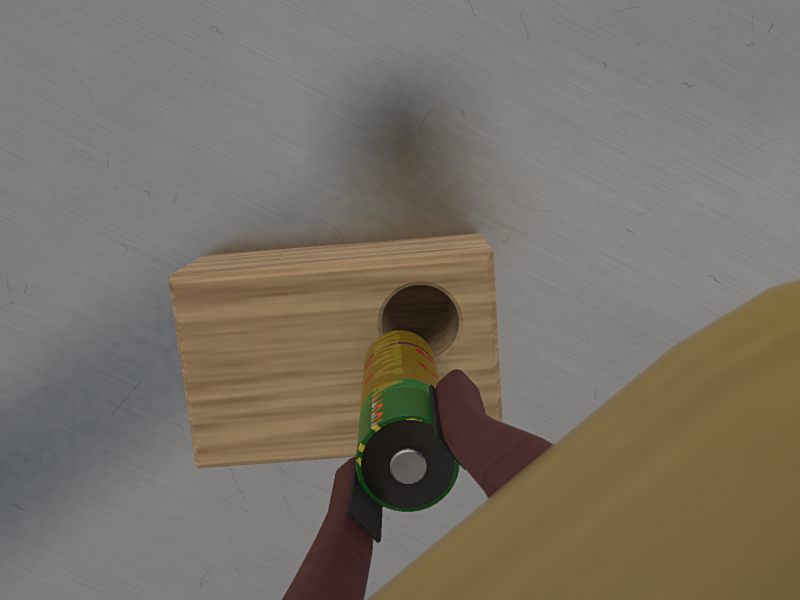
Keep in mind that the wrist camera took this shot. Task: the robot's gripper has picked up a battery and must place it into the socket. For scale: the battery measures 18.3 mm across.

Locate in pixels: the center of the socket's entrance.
(420, 323)

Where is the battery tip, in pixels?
(399, 364)

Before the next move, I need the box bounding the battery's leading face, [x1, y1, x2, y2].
[364, 330, 434, 398]

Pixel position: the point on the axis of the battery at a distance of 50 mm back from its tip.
(405, 433)

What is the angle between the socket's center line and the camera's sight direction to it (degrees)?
14 degrees

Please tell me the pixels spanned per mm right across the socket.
3.9

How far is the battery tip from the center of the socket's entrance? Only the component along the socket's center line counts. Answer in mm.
Can't tell exactly when looking along the axis: about 0 to 7 mm. A look from the side would help.

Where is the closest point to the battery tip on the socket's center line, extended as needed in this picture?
(420, 324)

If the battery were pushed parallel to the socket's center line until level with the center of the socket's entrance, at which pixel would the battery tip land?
(399, 363)

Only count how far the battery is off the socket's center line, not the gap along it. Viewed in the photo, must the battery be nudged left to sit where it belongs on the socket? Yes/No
No

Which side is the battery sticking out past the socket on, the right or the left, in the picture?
left

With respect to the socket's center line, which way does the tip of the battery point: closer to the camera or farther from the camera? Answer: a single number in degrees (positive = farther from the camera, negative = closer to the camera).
+1

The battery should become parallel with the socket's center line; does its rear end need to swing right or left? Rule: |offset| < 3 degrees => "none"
none

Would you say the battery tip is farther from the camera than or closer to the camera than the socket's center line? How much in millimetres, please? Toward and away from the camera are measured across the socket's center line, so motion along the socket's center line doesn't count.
farther, 10.5 mm

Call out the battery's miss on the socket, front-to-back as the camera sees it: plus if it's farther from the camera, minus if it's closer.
+10.5 mm
